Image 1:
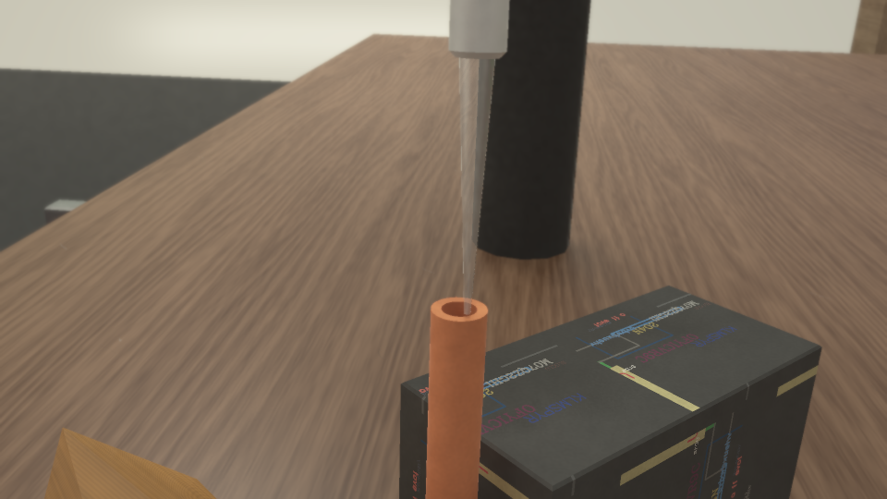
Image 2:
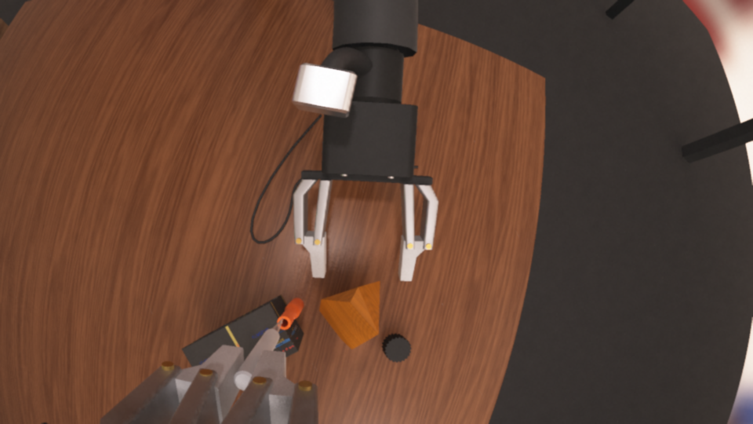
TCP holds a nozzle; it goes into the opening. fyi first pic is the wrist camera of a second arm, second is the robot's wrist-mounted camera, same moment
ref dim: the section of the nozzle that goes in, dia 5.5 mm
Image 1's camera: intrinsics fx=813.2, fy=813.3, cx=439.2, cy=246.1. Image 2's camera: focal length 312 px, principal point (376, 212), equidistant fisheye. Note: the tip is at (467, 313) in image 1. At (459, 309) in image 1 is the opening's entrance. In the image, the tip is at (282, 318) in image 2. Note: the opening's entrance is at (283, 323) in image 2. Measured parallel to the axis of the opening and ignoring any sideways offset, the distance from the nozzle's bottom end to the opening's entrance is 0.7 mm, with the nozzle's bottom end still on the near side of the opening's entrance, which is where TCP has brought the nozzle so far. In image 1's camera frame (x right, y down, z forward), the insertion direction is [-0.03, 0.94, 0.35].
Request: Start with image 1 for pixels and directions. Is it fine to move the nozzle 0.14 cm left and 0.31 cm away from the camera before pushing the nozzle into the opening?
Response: No. Tilt the nozzle's rear end 4 degrees toward the camera, pivoting on its tip. Then make that move, and guide it straight in.
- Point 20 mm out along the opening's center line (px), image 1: (463, 196)
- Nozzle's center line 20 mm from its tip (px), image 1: (471, 196)
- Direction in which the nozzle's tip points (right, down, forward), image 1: [-0.03, 0.96, 0.29]
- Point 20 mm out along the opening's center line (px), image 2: (279, 328)
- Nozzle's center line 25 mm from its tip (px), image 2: (276, 327)
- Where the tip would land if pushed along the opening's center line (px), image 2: (282, 318)
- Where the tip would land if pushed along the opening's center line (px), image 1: (466, 317)
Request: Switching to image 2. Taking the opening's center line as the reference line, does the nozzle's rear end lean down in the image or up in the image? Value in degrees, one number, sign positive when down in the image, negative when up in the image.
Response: 3
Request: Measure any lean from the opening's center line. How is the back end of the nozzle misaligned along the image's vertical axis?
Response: Tilted down
